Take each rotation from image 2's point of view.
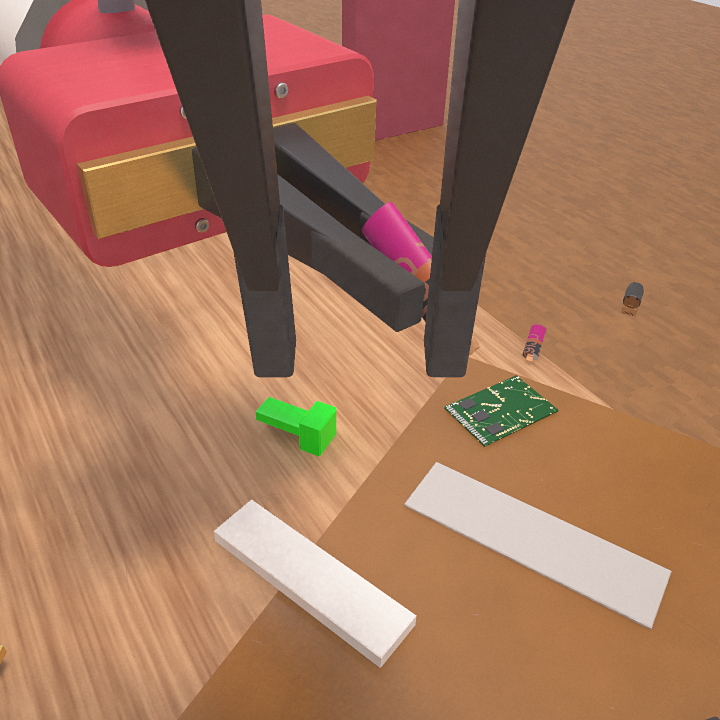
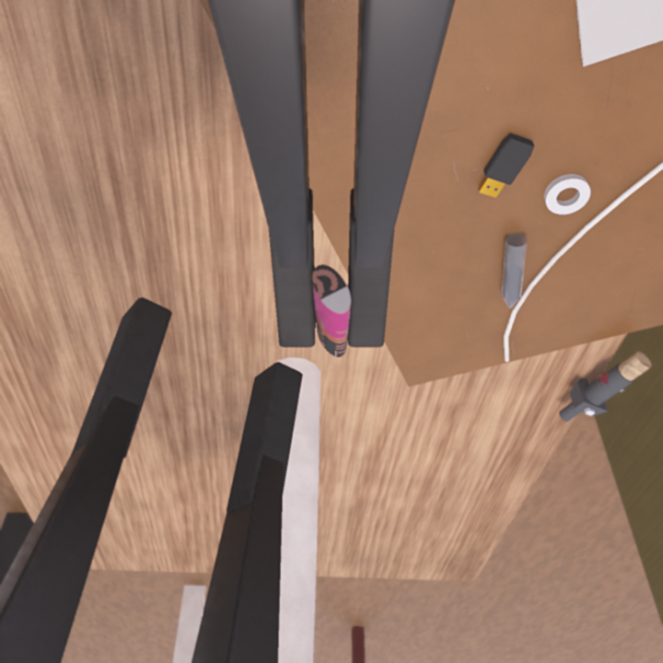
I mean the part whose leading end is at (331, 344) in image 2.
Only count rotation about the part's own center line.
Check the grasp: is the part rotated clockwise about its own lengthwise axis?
no
